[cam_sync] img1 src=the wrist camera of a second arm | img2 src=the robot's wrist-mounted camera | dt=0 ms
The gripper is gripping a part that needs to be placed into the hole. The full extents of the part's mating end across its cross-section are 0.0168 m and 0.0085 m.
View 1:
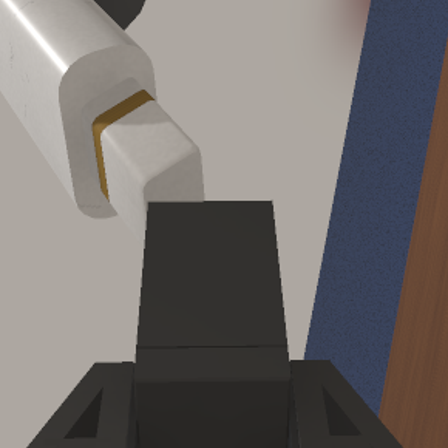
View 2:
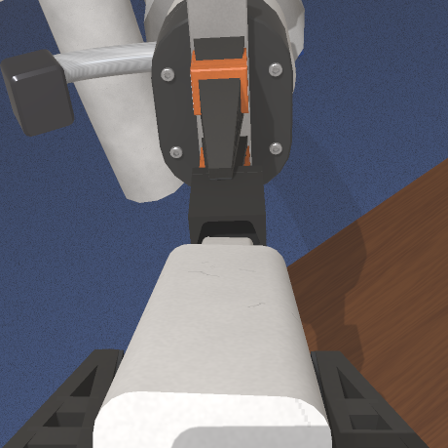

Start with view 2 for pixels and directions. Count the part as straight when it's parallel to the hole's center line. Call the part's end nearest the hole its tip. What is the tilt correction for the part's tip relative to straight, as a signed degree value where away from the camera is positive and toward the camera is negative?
-27.3°

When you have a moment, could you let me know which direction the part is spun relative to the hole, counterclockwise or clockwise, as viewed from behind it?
Clockwise

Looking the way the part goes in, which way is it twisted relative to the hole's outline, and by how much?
Clockwise, 3.2°

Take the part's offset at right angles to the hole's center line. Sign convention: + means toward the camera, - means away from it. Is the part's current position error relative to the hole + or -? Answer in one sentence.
The error is +.
